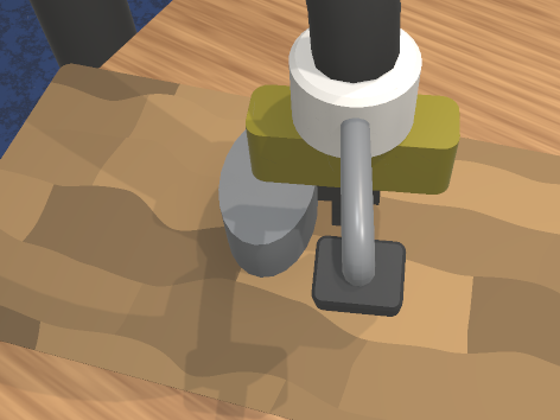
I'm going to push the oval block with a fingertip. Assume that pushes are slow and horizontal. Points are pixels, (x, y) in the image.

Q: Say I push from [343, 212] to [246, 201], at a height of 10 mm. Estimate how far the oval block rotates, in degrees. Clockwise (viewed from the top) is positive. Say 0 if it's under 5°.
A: 0
